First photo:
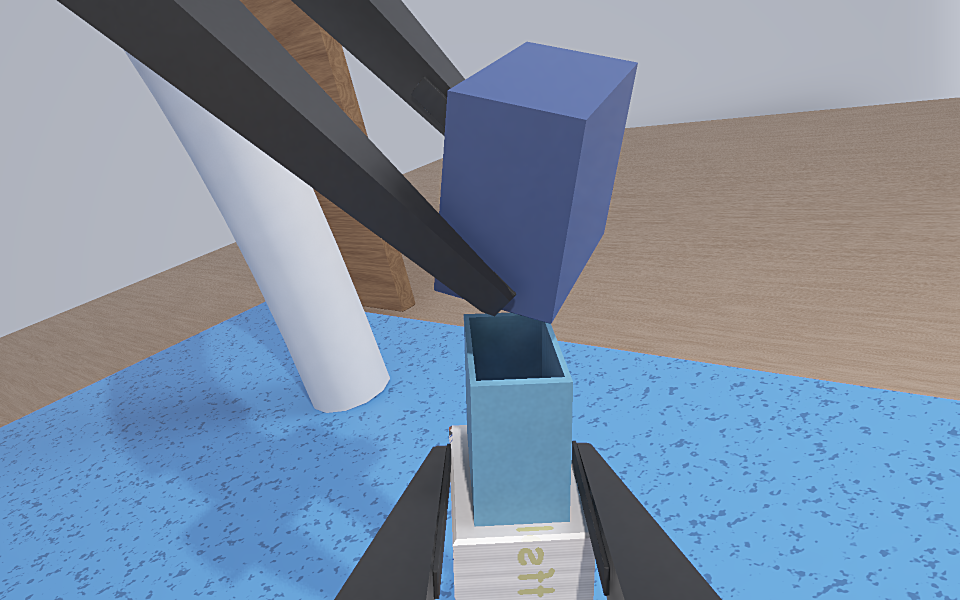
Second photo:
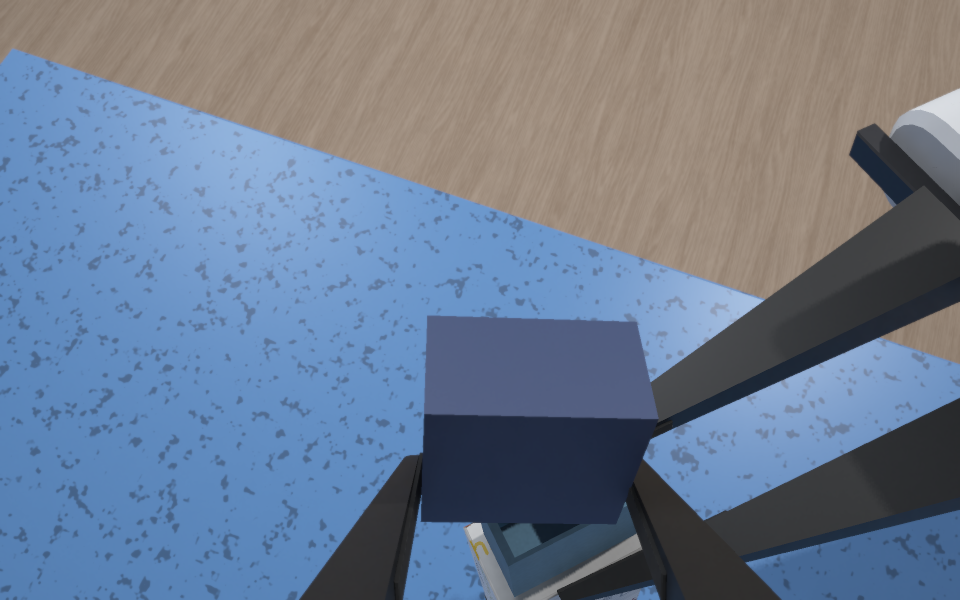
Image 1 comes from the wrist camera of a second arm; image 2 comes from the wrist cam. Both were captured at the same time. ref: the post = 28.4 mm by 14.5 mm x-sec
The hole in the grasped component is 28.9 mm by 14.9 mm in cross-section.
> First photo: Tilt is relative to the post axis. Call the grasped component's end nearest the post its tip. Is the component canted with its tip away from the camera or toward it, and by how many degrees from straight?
Tip away from the camera, 12°
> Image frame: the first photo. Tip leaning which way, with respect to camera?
Away from the camera.
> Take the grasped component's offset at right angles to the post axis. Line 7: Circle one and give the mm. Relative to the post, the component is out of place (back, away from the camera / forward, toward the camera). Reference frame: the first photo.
Back, away from the camera, 7.3 mm
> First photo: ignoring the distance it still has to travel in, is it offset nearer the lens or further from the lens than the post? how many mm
further from the lens, 7.3 mm
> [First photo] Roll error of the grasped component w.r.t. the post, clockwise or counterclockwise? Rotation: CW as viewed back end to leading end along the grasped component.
Clockwise
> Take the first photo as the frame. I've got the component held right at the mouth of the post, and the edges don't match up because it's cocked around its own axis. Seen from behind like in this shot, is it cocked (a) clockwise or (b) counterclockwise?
a
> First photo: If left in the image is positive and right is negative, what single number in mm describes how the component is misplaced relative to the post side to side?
-2.2 mm
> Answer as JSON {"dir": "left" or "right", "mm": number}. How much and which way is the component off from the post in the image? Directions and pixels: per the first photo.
{"dir": "right", "mm": 2.2}
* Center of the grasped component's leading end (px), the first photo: (526, 260)
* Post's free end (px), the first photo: (512, 344)
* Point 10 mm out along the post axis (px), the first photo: (512, 284)
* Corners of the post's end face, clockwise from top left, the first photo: (463, 314), (545, 311), (573, 382), (470, 386)
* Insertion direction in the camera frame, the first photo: [0.02, 0.94, 0.35]
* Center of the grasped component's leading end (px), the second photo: (516, 475)
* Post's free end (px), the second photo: (559, 495)
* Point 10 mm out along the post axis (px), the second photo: (560, 475)
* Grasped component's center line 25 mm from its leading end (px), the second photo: (533, 385)
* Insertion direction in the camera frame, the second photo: [0.08, 0.55, 0.83]
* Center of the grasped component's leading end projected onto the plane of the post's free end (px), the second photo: (518, 498)
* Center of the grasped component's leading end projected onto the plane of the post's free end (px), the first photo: (525, 327)
